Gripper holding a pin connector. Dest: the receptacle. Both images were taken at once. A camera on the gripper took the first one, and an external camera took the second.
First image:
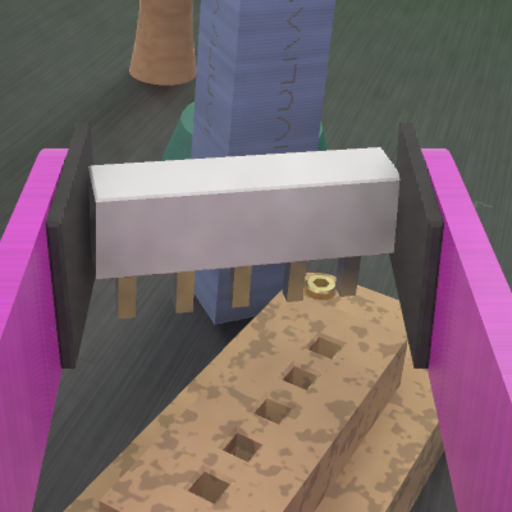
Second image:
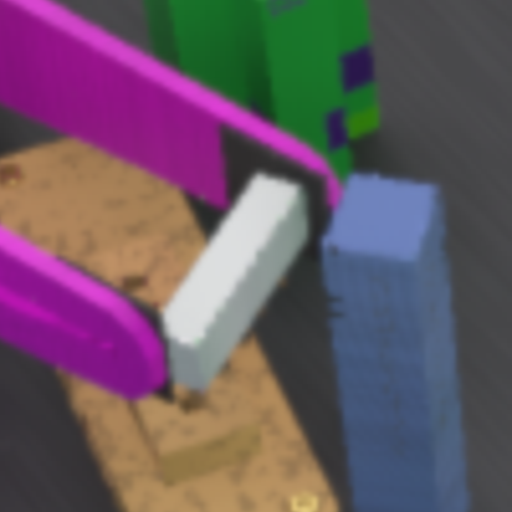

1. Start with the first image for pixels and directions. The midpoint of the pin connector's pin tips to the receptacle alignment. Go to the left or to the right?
right
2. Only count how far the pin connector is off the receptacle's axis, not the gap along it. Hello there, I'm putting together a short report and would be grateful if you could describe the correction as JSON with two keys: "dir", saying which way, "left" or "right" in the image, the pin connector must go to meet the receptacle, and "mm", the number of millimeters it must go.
{"dir": "right", "mm": 6}
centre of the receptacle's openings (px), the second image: (162, 341)
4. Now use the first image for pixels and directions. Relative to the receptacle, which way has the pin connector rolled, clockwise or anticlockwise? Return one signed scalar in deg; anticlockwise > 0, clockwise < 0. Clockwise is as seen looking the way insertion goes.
-47
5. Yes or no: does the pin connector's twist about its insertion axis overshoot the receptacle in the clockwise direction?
Yes
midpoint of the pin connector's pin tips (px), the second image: (241, 340)
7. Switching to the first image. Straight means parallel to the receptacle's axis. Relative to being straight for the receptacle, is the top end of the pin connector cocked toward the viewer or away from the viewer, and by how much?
Toward the viewer, 2°
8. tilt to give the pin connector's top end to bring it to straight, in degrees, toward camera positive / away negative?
-2°
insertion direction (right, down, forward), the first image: [-0.08, 0.90, 0.43]
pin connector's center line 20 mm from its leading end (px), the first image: (247, 179)
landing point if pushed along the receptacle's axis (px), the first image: (235, 334)
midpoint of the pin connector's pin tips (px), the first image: (238, 301)
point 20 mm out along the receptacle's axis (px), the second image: (148, 267)
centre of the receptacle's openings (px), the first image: (273, 408)
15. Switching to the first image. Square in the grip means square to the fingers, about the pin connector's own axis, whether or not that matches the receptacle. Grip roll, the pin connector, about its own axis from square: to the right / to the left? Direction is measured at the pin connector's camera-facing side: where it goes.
right
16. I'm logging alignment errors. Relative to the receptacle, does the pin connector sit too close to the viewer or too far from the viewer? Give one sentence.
It sits too far from the viewer.
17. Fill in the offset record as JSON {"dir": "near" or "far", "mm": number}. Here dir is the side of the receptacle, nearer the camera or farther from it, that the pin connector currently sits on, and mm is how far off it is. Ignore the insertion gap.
{"dir": "far", "mm": 15}
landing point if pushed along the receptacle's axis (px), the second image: (244, 361)
